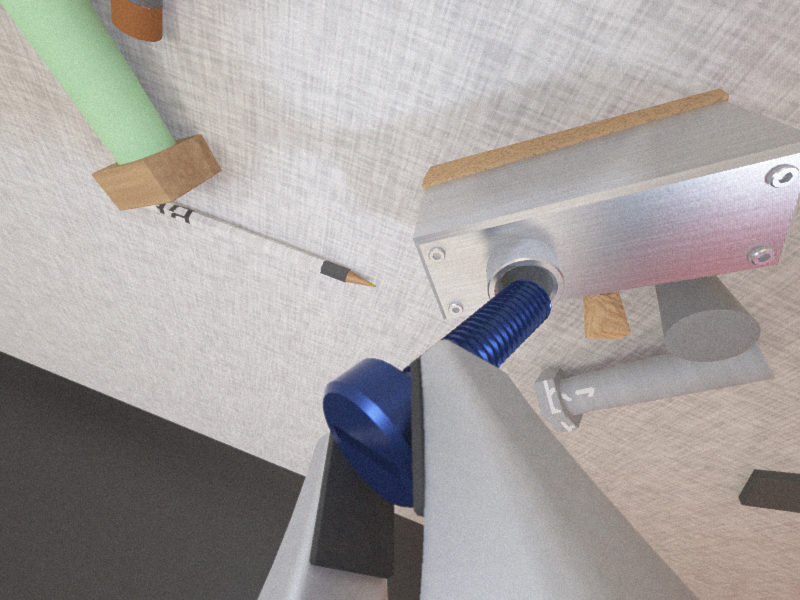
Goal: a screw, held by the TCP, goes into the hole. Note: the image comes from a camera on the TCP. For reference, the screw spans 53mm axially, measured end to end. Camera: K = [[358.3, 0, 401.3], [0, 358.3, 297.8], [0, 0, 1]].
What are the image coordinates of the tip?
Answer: (528, 300)
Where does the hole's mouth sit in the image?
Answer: (525, 289)
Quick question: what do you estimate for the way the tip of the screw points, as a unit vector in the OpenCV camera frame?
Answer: [0.68, -0.42, 0.60]
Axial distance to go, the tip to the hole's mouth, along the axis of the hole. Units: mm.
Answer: 4.7 mm
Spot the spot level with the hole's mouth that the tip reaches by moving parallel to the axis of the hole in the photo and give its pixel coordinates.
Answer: (526, 288)
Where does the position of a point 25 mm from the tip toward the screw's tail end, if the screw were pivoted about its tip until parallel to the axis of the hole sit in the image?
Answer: (543, 385)
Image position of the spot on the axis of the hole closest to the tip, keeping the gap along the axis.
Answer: (527, 301)
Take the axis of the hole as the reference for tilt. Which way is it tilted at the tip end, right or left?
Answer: right
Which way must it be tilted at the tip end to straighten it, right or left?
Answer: left
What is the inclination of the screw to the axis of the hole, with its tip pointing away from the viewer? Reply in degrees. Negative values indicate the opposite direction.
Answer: 16
